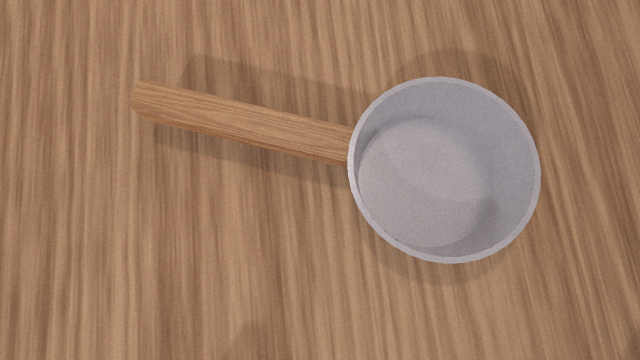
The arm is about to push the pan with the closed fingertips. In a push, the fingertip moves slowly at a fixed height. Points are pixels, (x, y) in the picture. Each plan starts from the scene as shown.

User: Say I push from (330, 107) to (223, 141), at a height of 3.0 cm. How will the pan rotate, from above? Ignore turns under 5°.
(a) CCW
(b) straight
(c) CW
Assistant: a

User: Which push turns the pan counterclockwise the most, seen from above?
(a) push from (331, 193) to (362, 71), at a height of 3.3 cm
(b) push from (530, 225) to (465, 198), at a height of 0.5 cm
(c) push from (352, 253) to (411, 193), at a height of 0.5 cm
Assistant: (c)

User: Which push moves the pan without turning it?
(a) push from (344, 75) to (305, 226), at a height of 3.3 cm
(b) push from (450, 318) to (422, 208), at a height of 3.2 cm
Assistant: (b)

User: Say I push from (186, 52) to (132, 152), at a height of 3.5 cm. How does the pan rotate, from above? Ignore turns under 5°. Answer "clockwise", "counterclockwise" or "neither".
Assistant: counterclockwise

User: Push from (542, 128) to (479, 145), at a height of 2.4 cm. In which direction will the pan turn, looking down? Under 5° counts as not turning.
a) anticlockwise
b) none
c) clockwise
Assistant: b

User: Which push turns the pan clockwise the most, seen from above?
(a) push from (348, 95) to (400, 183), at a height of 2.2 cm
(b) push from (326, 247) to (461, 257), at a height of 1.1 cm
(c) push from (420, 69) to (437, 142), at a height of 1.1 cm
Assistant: (c)
